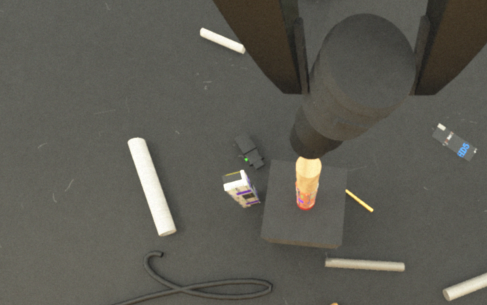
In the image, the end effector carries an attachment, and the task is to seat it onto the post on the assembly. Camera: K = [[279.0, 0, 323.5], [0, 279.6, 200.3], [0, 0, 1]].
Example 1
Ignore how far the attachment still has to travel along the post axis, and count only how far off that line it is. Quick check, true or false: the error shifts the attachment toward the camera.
False
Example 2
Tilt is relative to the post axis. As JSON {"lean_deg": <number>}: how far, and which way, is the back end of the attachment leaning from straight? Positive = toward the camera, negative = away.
{"lean_deg": 8}
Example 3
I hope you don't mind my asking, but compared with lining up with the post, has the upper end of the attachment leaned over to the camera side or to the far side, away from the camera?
Camera side
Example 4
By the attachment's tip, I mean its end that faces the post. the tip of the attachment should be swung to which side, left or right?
right
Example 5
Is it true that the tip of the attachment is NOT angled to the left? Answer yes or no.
no
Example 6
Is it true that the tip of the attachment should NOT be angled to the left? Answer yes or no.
yes
